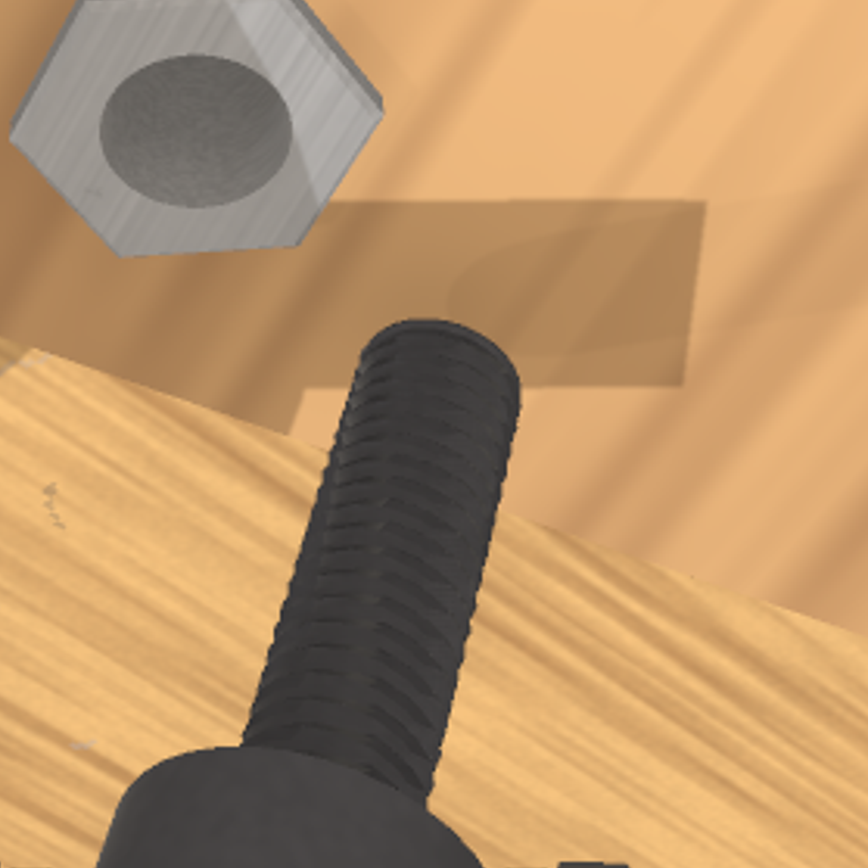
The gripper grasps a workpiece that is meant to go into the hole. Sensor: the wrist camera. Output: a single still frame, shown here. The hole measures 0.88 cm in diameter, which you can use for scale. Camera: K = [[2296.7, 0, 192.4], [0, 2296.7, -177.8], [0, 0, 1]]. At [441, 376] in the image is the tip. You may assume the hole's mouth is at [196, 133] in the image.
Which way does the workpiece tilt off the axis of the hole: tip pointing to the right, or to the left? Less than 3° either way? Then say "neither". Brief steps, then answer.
Tip at [441, 376]
20 mm back along its center line: [347, 726]
If it were straight, that would be at [488, 735]
The difference has a component of 140.2 px to the left
At about 24.99 px/mm, that's 140.2 / 24.99 = 5.6 mm
Its back end leans asin(5.6 / 20) = 16° that way, so its tip points to the right
Answer: right

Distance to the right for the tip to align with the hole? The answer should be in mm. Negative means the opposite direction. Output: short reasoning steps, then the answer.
Tip at [441, 376], hole at [196, 133]
Gap along the axis ≈ 2.6 mm
Pushed straight in, it lands at [436, 338]
Its miss has a component of 224.6 px to the right
Scale that way ≈ 21.31 px/mm
Offset = 224.6 / 21.31 = 10.5 mm
Answer: -10.5

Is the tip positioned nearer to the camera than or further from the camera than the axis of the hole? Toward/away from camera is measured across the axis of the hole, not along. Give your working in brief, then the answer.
Tip at [441, 376], hole at [196, 133]
Gap along the axis ≈ 2.6 mm
Pushed straight in, it lands at [436, 338]
Its miss has a component of 220.9 px further from the camera
Scale that way ≈ 16.36 px/mm
Offset = 220.9 / 16.36 = 13.5 mm
Answer: further

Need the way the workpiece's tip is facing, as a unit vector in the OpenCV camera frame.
[0.28, -0.51, 0.82]

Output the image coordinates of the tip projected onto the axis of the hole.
[196, 168]
